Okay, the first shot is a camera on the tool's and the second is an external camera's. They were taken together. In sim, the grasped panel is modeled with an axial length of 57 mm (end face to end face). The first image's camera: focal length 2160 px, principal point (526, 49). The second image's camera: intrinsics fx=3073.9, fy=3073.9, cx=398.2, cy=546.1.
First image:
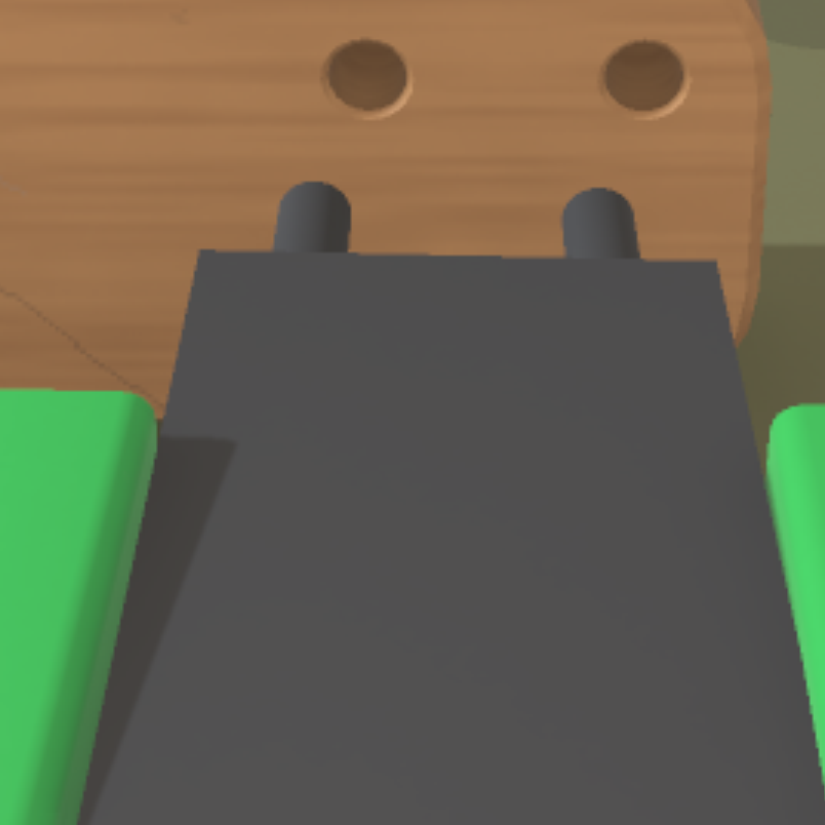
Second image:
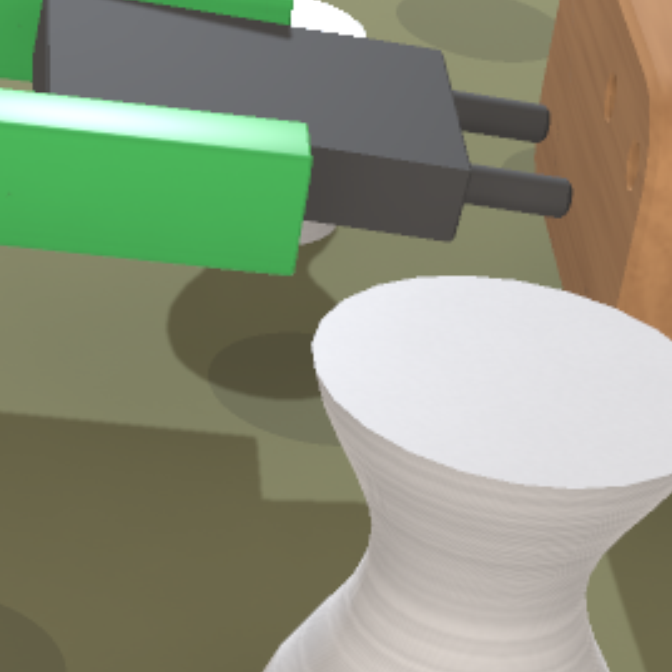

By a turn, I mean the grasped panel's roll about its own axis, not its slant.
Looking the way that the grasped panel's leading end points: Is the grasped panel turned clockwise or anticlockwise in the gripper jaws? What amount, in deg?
clockwise, 1 degree
